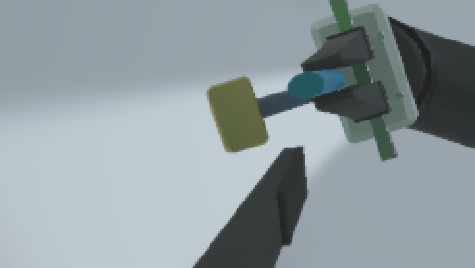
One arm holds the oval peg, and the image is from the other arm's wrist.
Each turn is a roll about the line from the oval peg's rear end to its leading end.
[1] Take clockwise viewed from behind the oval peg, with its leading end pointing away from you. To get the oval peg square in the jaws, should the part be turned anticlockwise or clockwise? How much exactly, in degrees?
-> 5 degrees clockwise
